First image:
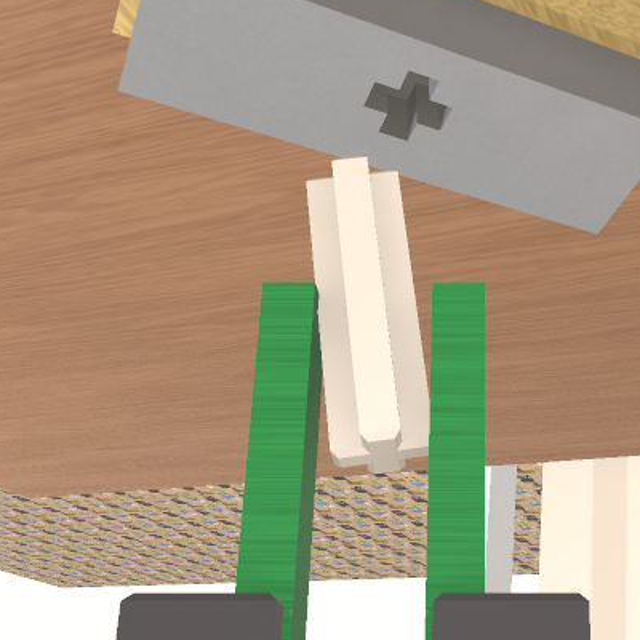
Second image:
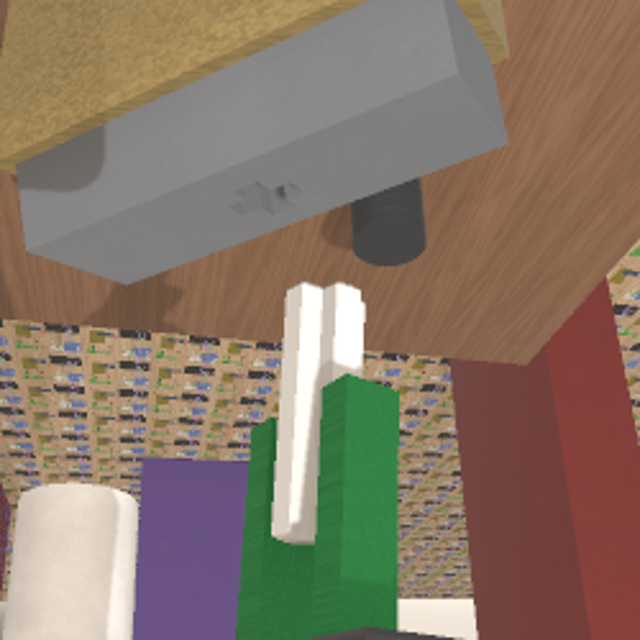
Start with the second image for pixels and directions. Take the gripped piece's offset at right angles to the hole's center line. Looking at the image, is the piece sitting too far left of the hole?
No
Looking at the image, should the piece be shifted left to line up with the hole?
Yes
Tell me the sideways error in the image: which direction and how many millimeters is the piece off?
Right, 7 mm
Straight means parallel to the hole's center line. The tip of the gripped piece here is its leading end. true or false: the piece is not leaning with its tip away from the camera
false
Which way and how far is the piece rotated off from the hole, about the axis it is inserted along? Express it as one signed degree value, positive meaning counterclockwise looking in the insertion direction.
+25.4°
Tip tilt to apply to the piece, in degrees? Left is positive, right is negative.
+12.2°
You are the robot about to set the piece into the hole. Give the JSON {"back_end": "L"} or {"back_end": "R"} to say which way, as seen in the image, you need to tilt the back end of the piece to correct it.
{"back_end": "R"}
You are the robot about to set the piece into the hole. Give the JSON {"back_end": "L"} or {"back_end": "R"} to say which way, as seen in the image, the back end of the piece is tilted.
{"back_end": "L"}
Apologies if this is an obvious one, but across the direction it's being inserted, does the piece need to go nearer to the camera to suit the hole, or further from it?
further
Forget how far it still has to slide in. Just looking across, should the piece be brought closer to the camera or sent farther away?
farther away
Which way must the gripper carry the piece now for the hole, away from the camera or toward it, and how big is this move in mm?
Away from the camera, 4 mm.
